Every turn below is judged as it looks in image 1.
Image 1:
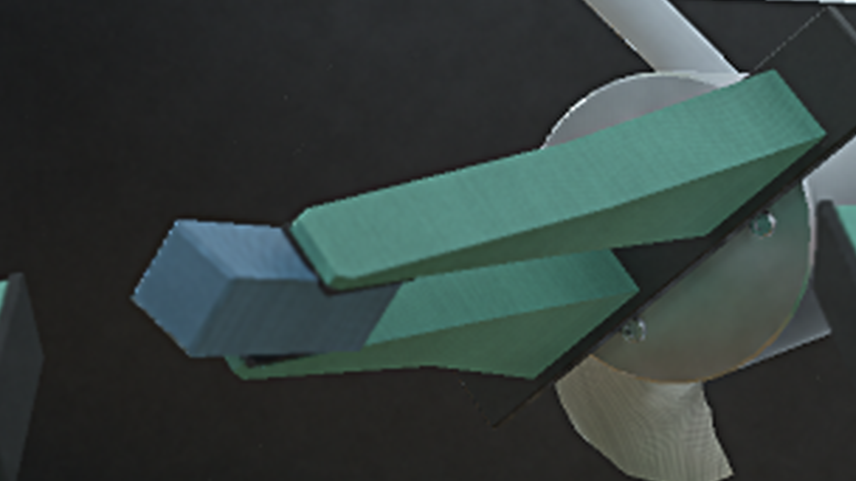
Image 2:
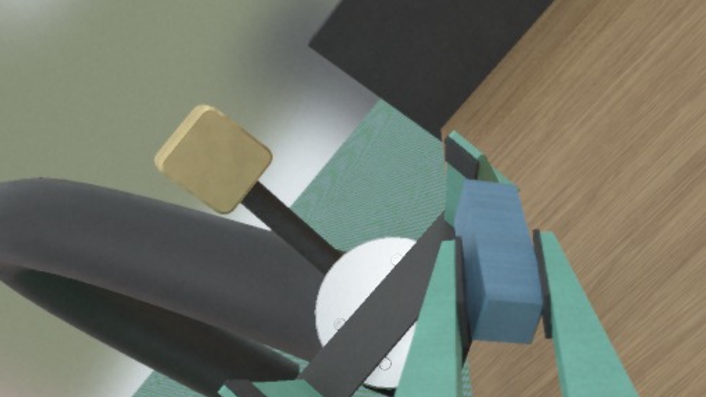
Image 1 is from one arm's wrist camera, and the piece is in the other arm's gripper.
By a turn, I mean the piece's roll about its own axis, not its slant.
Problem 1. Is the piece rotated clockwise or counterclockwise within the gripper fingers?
Counterclockwise
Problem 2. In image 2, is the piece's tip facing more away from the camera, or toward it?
Away
